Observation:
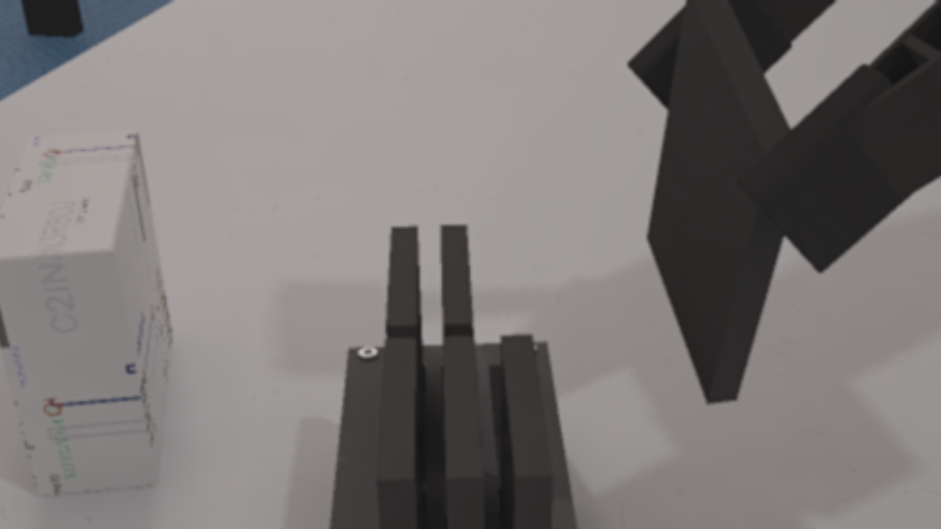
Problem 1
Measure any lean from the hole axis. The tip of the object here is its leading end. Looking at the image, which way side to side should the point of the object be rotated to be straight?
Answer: Right
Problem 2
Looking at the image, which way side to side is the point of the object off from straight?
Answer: Left
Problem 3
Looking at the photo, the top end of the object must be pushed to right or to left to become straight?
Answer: left
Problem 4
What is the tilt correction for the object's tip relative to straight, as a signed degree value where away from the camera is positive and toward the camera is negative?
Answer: -19°
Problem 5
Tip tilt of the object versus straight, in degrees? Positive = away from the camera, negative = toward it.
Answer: +19°
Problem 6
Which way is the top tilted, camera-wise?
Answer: Toward the camera.
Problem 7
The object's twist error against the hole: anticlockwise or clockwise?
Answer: The twist error is anticlockwise.
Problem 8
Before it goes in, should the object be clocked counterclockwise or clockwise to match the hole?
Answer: clockwise
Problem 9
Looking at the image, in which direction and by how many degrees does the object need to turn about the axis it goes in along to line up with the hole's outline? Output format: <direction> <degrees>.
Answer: clockwise 8
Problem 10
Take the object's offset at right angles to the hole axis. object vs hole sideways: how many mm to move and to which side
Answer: 39.9 mm, left
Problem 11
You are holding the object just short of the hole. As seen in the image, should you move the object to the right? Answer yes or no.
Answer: No
